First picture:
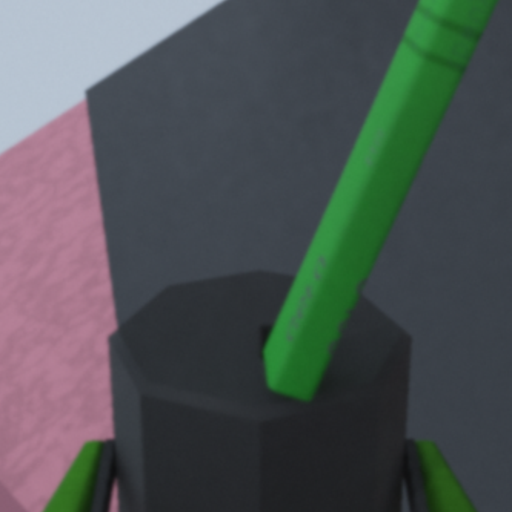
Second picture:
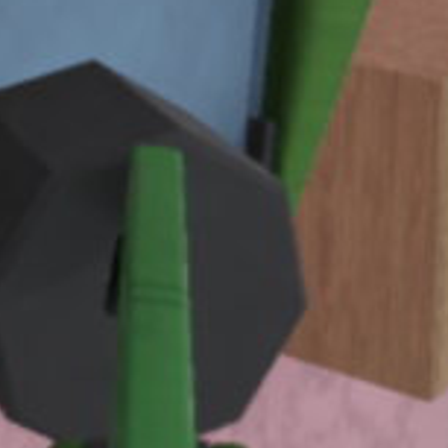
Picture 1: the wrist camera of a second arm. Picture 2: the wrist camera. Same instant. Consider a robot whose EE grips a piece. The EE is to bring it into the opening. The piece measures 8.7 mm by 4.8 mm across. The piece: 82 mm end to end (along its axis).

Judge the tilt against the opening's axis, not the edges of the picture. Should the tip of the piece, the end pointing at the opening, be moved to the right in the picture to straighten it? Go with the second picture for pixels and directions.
No
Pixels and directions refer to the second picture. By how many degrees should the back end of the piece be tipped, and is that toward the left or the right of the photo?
21.6°, toward the right.
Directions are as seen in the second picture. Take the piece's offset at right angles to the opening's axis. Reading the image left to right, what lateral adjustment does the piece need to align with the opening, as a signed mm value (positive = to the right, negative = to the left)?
-1.6 mm
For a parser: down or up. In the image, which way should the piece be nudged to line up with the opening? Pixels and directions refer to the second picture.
down
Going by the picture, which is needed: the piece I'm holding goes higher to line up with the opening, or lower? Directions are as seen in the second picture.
lower
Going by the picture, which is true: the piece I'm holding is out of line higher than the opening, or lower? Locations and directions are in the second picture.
higher
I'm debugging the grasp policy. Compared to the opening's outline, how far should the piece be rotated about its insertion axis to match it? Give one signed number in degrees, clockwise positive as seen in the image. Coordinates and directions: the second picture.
3.3°
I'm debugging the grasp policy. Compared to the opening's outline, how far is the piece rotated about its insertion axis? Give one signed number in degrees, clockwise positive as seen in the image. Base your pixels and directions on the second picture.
-3.3°
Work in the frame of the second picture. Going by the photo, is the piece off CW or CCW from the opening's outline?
It's off 3.3° CCW.
